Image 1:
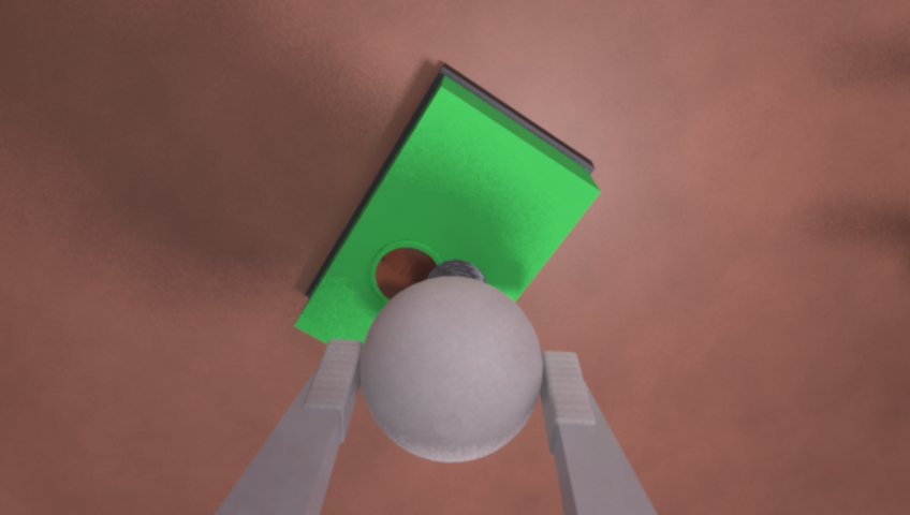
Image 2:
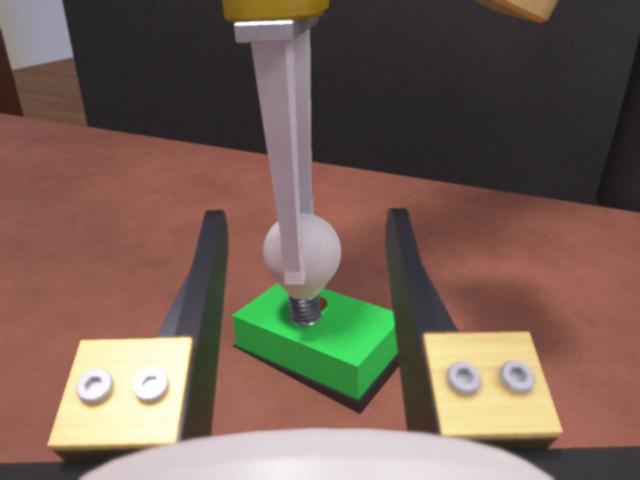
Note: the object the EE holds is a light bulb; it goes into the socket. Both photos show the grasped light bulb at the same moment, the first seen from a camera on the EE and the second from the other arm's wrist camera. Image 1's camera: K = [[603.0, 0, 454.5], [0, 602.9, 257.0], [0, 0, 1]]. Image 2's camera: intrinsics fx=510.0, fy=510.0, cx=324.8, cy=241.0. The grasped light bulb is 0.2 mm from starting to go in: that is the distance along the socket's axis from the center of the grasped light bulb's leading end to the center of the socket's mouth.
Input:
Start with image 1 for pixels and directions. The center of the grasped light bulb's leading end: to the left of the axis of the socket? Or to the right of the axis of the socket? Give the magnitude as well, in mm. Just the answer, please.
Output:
Right, 13.4 mm

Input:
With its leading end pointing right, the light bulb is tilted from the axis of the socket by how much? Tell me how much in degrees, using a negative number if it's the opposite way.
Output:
0

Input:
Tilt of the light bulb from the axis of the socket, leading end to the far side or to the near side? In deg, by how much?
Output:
Far side, 1 deg
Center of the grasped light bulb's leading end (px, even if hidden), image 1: x=456, y=285
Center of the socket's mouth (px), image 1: x=407, y=277
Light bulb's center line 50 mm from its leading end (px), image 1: x=449, y=397
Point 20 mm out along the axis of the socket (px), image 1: x=399, y=313
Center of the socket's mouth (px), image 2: x=311, y=304
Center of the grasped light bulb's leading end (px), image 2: x=305, y=317
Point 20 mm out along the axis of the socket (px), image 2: x=309, y=272
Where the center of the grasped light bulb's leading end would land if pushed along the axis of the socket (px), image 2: x=305, y=317
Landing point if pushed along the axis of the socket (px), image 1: x=456, y=285

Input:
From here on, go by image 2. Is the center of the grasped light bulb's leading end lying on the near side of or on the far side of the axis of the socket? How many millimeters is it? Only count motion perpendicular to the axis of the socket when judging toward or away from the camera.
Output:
Near side, 12.9 mm

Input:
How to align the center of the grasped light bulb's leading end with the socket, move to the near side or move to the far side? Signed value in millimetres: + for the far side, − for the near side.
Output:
12.9
